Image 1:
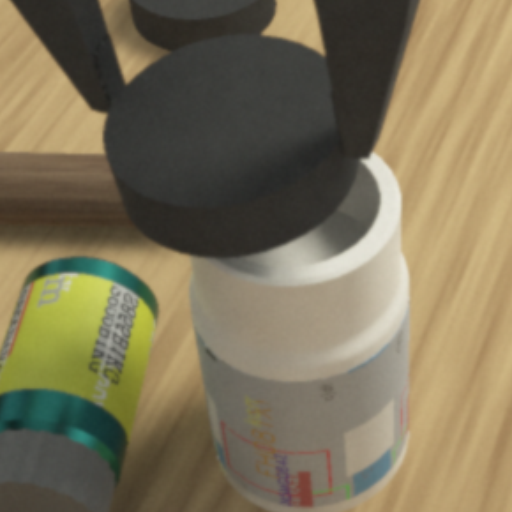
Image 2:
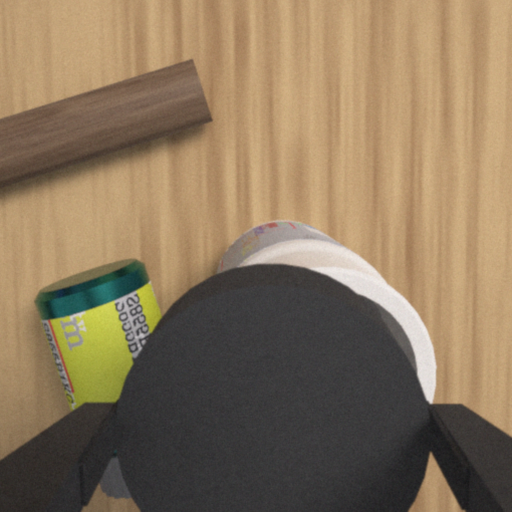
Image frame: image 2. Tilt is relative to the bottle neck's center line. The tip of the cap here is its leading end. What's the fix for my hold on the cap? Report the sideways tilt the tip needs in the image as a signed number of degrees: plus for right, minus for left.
-5°
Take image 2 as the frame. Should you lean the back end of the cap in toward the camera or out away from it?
toward
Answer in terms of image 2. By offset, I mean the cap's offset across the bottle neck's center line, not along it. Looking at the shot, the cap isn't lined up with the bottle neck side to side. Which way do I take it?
Right
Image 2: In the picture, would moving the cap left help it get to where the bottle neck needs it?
No
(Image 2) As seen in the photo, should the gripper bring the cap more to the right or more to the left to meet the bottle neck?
It should bring it more to the right.
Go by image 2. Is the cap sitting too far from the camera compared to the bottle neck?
No
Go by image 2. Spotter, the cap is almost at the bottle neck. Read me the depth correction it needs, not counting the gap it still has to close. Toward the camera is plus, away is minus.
-3 mm
